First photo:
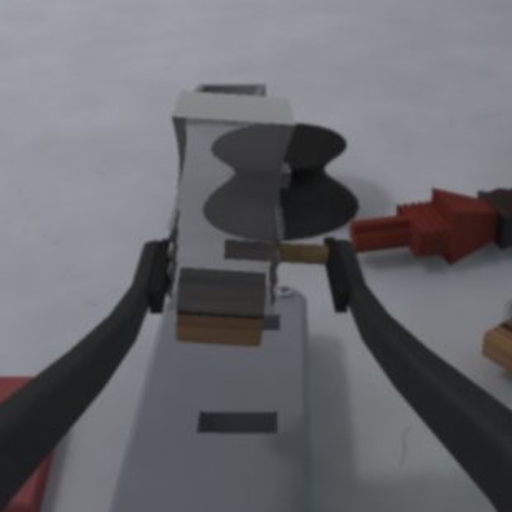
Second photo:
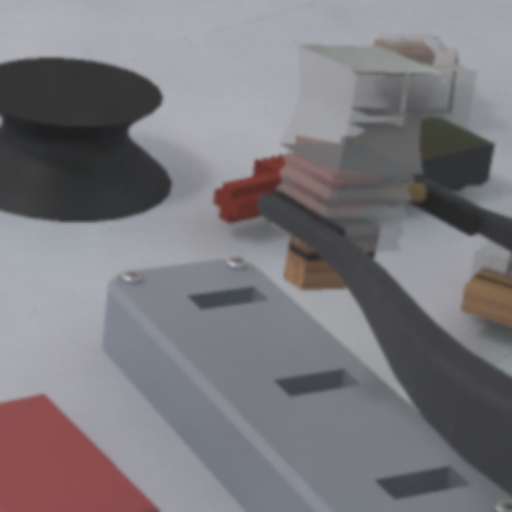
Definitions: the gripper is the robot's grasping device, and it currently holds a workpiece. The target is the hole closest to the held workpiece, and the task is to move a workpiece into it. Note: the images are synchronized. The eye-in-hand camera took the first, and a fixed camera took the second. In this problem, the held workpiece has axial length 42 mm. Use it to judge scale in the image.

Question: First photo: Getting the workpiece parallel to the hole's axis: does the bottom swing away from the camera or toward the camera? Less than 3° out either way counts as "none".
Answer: Away
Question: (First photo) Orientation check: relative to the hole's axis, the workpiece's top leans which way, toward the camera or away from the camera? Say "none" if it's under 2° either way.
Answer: Away
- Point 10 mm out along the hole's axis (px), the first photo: (234, 382)
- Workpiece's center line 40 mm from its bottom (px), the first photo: (233, 118)
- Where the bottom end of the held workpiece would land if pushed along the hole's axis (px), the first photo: (225, 426)
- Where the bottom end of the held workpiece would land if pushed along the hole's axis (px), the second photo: (310, 387)
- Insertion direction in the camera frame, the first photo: [0.05, 0.94, 0.35]
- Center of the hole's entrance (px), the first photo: (237, 422)
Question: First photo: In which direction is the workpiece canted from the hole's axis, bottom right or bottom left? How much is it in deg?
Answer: Left, 7°
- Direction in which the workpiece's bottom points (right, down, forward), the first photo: [-0.07, 0.96, 0.27]
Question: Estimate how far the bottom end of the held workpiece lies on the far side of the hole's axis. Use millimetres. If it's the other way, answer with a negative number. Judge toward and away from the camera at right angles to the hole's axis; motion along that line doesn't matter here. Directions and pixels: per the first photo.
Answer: -1.1
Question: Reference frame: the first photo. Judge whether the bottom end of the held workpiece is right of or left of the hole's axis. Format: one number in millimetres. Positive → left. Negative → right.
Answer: 2.4
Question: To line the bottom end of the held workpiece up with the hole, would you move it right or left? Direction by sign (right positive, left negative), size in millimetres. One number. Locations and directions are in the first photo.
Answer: 2.4
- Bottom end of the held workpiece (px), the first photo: (218, 336)
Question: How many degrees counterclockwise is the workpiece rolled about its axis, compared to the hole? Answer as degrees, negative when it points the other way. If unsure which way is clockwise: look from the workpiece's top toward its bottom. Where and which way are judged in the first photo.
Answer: 3
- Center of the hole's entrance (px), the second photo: (317, 382)
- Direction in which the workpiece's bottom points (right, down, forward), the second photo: [-0.14, 0.95, 0.29]
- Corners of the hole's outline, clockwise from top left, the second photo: (272, 379), (343, 368), (361, 384), (289, 396)
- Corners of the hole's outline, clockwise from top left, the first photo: (199, 411), (277, 411), (277, 433), (196, 432)
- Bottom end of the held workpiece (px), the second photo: (325, 283)
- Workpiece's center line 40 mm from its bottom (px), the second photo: (366, 69)
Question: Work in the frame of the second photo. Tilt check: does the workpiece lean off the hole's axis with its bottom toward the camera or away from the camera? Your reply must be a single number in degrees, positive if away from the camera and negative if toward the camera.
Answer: -8
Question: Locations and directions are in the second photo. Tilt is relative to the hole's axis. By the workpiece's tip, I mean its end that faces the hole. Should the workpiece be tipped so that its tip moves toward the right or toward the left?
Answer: Its tip should move toward the right.
